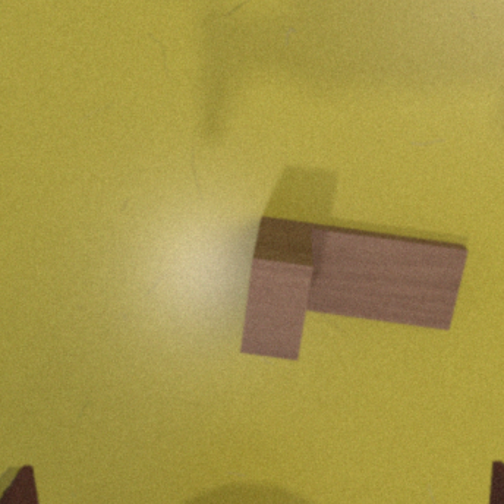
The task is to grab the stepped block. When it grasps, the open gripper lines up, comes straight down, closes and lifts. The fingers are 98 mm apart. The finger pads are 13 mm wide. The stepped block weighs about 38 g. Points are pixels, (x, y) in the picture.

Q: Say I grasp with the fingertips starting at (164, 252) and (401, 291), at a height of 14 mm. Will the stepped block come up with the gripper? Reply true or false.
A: true
